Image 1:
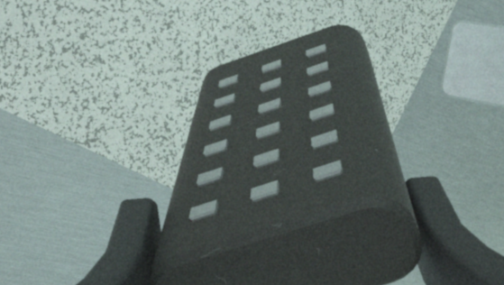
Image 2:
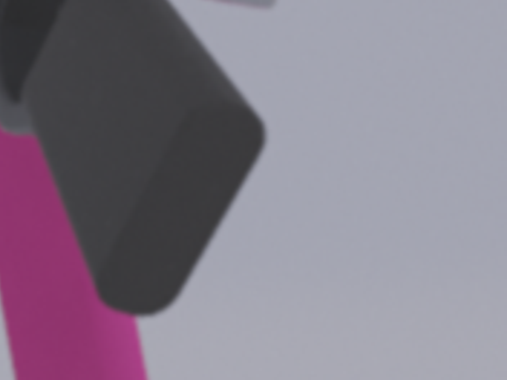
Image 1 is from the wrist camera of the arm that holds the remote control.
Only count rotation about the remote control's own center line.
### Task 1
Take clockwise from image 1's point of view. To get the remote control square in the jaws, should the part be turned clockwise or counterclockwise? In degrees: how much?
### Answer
clockwise, 17 degrees

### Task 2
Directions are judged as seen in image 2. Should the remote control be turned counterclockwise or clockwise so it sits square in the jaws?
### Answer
counterclockwise

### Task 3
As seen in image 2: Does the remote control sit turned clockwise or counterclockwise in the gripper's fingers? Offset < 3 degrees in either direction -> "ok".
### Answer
clockwise

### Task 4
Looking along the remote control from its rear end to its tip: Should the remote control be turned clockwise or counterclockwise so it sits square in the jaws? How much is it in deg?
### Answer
clockwise, 17 degrees
